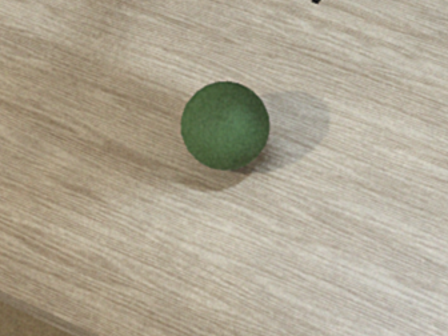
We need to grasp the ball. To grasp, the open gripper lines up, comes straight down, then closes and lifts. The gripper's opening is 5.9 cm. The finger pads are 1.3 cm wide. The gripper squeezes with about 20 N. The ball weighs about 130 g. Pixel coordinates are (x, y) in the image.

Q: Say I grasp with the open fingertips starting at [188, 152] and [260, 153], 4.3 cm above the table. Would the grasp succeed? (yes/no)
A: no
